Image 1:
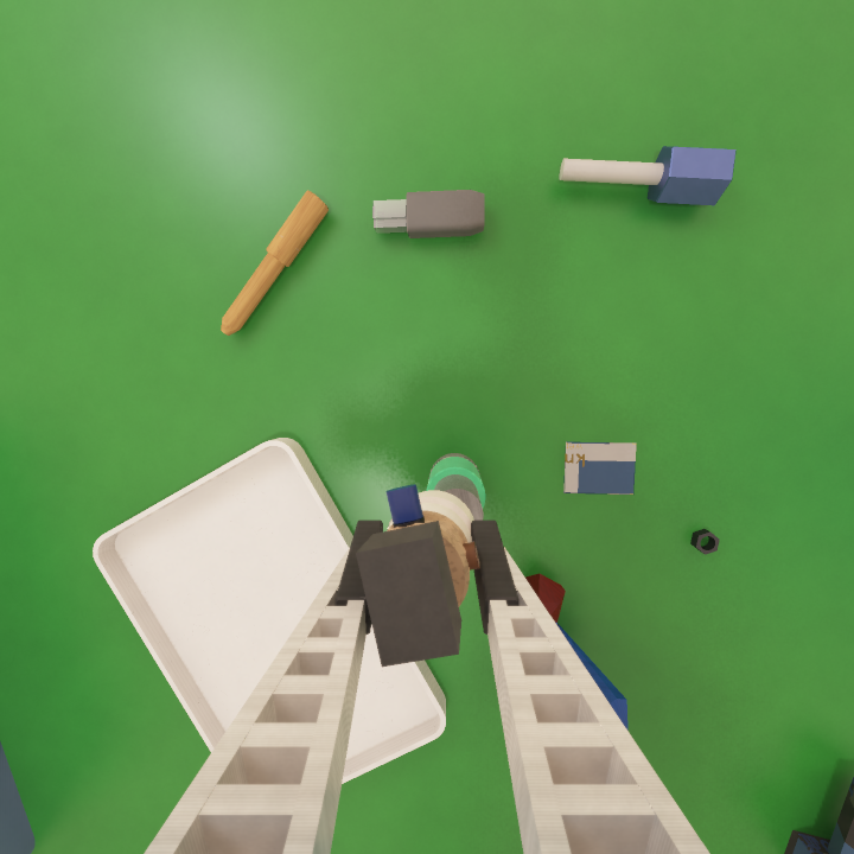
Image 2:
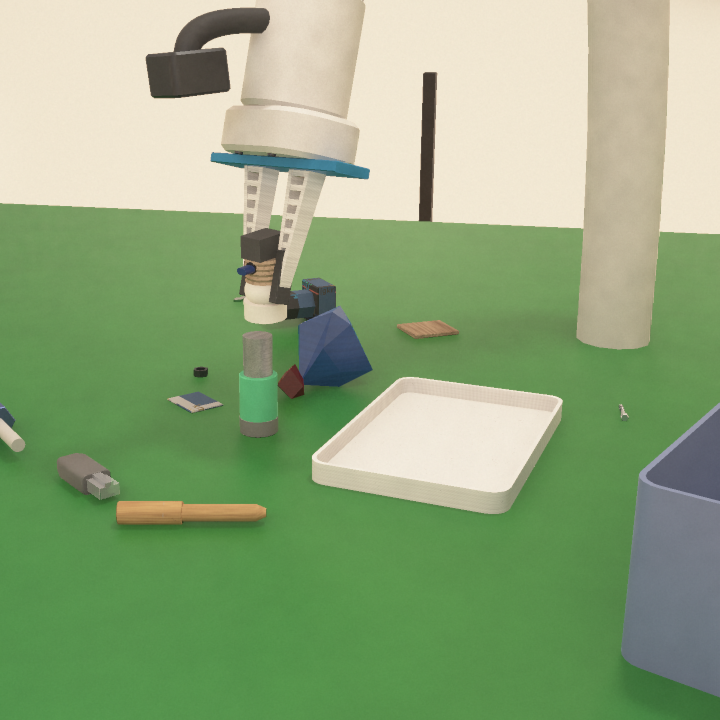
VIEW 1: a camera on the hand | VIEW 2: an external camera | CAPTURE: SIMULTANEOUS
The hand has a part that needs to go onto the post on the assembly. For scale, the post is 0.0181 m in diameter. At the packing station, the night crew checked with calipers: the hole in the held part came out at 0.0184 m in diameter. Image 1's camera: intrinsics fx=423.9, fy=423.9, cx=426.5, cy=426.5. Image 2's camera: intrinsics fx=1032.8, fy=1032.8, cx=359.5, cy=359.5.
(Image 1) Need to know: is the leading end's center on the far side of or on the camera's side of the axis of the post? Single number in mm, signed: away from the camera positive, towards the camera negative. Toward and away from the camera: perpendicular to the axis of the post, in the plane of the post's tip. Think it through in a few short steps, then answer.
Image 1: leading end at [434, 531], post at [456, 514]
Image 2: leading end at [265, 316], post at [257, 335]
Let g be the gap along the axis, d the offset away from image 1's camera, and s the offset to the right in image 1
s ≈ -6.8 mm
In image 1 it looks 4.8 mm out along the axis: 0.28 g + 0.96 d + 0.08 s = 4.8
In image 2 it looks 11.0 mm out along the axis: 0.96 g + 0.15 d + 0.24 s = 11.0
Solving: g = 12.9 mm, d = 1.8 mm
Answer: 1.8

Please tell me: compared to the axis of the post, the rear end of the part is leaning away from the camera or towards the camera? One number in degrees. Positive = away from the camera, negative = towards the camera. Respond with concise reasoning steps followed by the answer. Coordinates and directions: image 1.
If it were straight, the part would be seen about 19° from end-on
It's seen about 16° from end-on
Its rear end leans 19 - 16 = 3° towards the camera, so its leading end points away from the camera
Answer: -3

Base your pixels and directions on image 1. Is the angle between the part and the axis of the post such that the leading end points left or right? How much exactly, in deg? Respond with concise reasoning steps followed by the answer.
Leading end at [434, 531]
50 mm back along its center line: [407, 599]
If it were straight, that would be at [424, 617]
The difference has a component of 17.4 px left
At about 5.21 px/mm, that's 17.4 / 5.21 = 3.3 mm
Its rear end leans asin(3.3 / 50) = 4° that way, so its leading end points right
Answer: 4° right

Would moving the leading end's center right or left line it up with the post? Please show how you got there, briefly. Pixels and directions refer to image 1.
Leading end at [434, 531], post at [456, 514]
Gap along the axis ≈ 12.8 mm
Pushed straight on, it lands at [435, 519]
Its miss has a component of 20.3 px left
Scale that way ≈ 2.96 px/mm
Offset = 20.3 / 2.96 = 6.9 mm
Answer: Right
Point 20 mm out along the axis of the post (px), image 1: [457, 534]
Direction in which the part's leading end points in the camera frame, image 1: [0.12, -0.01, 0.99]
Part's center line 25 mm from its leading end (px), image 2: [264, 277]
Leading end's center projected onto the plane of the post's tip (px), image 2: [266, 337]

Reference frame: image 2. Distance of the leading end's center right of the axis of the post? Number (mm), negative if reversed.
5.2

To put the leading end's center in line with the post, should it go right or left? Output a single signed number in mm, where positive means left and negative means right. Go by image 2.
5.2
